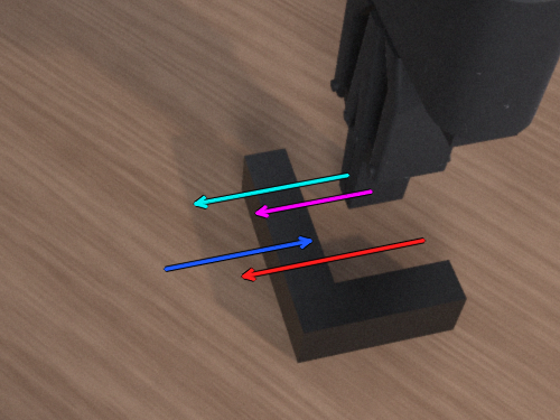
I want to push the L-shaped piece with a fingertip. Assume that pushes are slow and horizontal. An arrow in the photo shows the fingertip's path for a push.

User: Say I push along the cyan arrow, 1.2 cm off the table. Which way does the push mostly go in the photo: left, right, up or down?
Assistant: left

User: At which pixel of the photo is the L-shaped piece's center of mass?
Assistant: (327, 270)

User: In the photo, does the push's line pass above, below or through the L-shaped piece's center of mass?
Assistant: Above it

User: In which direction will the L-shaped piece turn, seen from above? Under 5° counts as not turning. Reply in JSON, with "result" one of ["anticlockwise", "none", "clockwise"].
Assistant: {"result": "anticlockwise"}
